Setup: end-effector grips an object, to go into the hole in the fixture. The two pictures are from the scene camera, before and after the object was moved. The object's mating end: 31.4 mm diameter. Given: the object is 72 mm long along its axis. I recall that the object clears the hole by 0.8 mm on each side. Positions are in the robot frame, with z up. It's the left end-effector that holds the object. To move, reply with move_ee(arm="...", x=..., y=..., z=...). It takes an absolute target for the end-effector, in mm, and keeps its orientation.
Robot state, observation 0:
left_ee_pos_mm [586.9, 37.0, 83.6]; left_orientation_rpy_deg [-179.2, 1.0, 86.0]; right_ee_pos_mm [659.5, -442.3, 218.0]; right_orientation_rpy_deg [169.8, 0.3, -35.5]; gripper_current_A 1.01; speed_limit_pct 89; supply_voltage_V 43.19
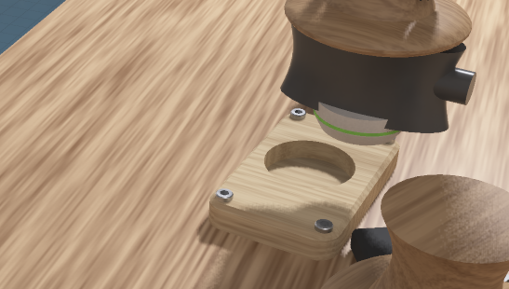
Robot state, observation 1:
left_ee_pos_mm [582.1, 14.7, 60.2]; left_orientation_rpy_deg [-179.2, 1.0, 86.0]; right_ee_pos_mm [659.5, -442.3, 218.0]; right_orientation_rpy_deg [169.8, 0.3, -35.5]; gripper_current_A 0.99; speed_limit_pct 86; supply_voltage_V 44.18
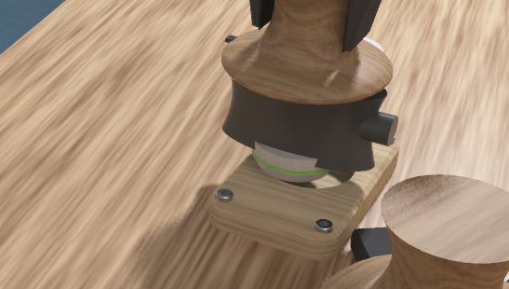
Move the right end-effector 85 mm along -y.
move_ee(arm="right", x=659.5, y=-527.3, z=218.0)
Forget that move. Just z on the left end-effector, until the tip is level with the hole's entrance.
move_ee(arm="left", x=582.1, y=14.7, z=59.8)
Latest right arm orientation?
[169.8, 0.3, -35.5]
